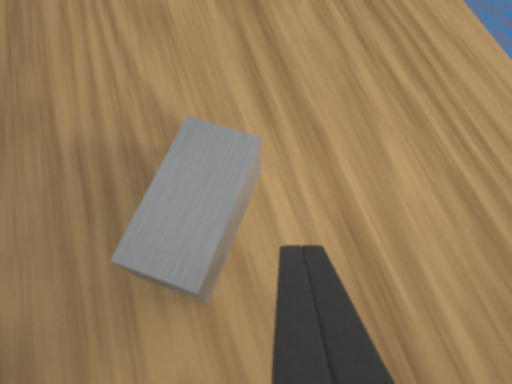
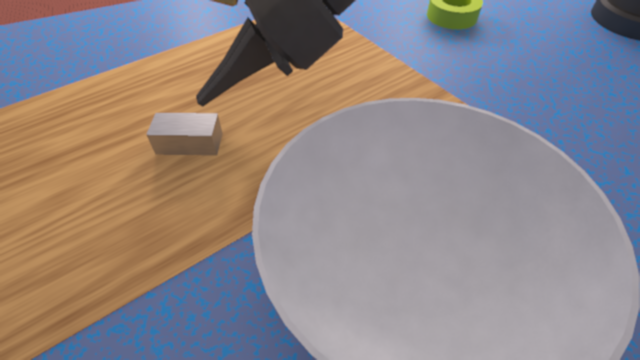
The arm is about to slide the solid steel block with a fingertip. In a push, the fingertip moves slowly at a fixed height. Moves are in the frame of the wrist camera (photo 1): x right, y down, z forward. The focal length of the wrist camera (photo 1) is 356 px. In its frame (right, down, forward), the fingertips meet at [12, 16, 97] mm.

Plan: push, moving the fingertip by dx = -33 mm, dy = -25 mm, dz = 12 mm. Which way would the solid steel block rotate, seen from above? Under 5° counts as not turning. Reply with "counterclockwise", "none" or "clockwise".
counterclockwise

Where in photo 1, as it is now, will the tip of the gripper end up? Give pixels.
[186, 161]

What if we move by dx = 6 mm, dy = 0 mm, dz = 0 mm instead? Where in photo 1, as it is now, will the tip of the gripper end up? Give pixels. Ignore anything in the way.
[324, 251]

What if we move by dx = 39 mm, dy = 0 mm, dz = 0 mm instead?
[444, 251]

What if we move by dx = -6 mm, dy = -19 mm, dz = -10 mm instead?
[282, 182]
